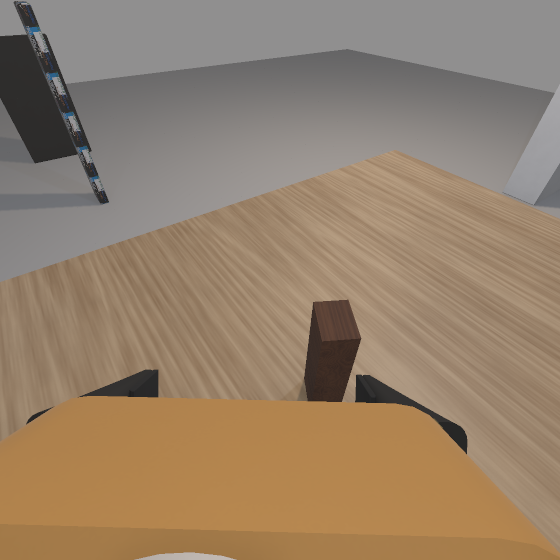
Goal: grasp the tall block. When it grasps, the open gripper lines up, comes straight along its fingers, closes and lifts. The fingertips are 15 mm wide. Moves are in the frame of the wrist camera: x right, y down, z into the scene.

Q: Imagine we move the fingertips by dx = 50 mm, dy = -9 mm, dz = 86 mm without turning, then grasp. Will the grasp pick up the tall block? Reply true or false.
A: true

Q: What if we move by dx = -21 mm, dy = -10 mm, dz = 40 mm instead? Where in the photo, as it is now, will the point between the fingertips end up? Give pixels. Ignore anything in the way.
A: (224, 345)

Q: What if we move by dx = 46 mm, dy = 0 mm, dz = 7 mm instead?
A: (359, 383)
